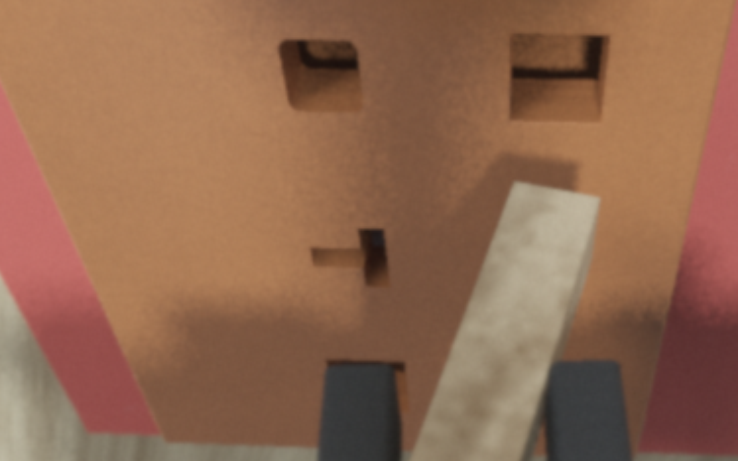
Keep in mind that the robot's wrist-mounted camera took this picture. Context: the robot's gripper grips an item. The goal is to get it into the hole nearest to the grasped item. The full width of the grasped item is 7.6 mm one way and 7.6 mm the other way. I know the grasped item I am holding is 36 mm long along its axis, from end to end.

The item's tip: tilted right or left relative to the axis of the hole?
right
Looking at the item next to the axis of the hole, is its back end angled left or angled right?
left
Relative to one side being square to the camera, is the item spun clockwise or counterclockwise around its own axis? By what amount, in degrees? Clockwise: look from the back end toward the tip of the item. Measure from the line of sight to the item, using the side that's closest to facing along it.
counterclockwise, 10°
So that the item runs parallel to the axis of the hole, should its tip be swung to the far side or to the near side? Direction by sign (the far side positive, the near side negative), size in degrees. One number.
4
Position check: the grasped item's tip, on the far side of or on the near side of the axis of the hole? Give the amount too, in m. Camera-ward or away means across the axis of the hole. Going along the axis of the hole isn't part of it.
far side, 0.006 m
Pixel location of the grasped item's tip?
(554, 222)
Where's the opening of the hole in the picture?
(557, 81)
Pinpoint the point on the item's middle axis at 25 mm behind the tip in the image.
(478, 449)
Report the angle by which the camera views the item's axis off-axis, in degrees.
45°
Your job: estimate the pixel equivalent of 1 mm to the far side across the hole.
10.1
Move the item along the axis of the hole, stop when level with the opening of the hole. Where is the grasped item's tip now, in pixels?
(554, 140)
